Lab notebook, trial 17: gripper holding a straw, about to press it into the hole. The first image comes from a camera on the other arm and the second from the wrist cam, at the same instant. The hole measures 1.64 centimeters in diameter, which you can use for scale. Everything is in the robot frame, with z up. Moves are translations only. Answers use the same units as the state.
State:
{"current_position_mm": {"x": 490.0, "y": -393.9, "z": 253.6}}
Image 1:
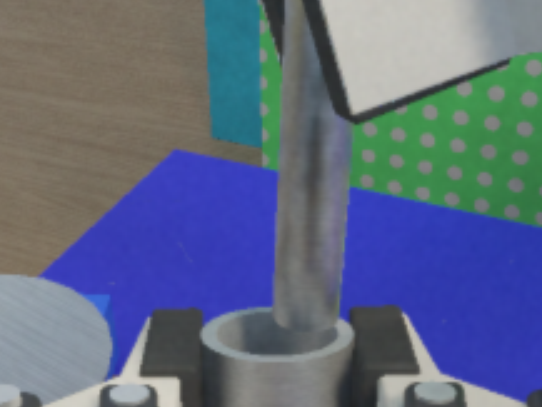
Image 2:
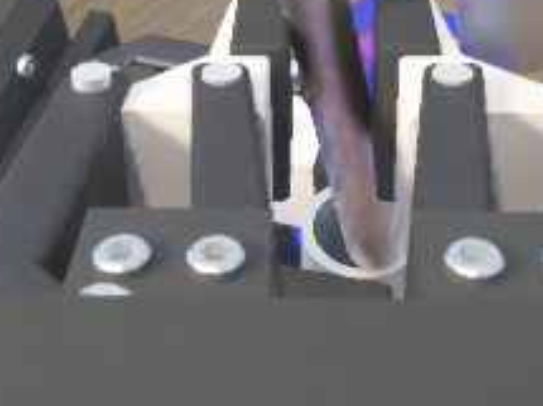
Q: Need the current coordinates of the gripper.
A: {"x": 490.0, "y": -393.9, "z": 253.6}
